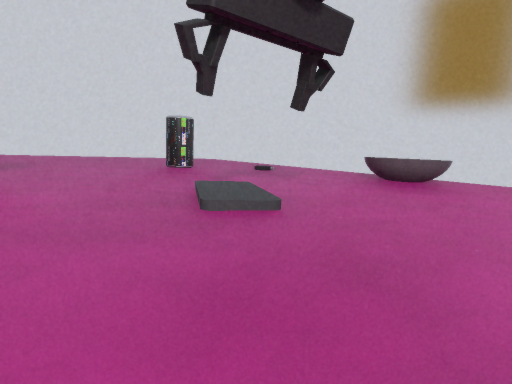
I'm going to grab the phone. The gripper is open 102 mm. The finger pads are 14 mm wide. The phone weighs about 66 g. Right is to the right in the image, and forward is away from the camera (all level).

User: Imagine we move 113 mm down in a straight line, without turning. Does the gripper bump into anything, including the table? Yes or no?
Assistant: Yes
